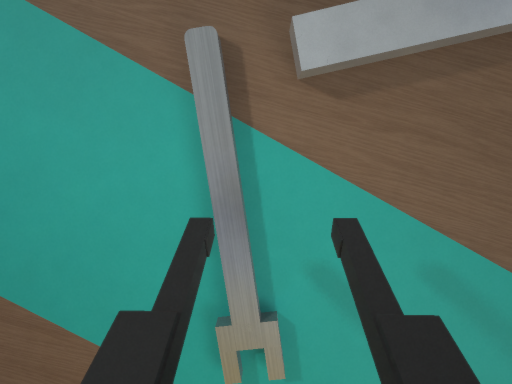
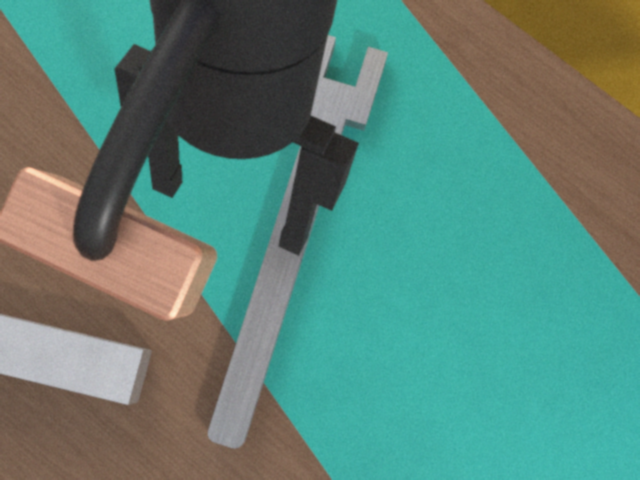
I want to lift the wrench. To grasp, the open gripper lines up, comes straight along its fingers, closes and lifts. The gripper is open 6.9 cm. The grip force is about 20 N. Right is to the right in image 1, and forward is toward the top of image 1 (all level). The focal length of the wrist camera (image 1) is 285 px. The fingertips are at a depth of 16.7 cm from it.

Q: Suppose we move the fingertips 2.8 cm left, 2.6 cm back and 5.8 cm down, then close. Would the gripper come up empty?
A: No

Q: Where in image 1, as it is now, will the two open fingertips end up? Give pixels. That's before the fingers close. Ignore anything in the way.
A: (194, 237) and (279, 237)

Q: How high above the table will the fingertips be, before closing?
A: 0.8 cm

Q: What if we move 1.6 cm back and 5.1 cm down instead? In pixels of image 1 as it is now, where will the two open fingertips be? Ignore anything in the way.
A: (226, 227) and (315, 228)

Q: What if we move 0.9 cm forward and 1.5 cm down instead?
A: (218, 206) and (326, 207)

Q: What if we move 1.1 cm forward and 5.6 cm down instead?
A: (226, 192) and (316, 192)
